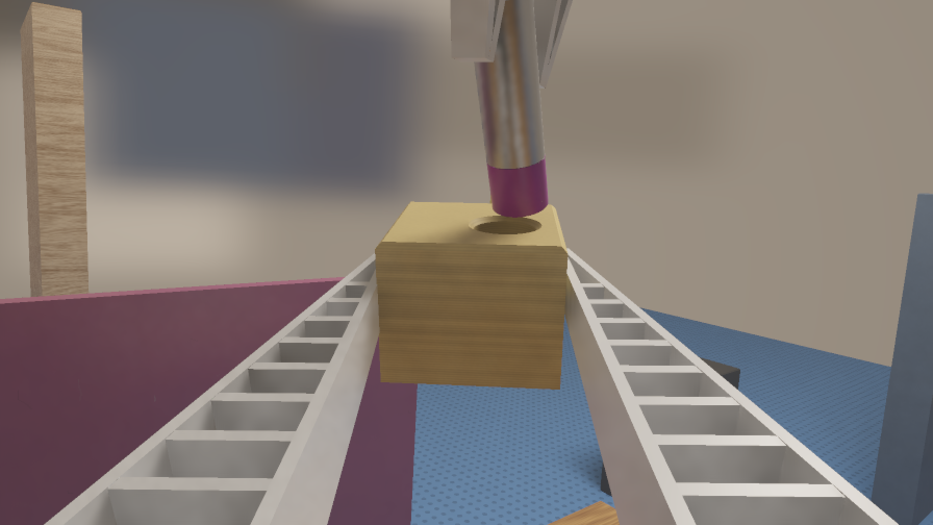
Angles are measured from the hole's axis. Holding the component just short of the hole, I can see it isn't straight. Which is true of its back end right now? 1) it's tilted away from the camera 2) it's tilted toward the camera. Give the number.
2

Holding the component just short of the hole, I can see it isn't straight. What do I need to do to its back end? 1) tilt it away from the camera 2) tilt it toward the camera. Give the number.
1

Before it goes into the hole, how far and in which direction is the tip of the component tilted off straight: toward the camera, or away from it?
13° away from the camera

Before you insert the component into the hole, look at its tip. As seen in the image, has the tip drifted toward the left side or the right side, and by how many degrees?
The right side, 7 degrees

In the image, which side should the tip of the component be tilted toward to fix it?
Left

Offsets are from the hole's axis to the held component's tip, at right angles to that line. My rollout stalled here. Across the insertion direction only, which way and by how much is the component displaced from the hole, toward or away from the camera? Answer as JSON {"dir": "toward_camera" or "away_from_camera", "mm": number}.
{"dir": "away_from_camera", "mm": 4.0}

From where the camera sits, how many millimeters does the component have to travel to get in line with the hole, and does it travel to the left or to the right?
3.7 mm, to the left
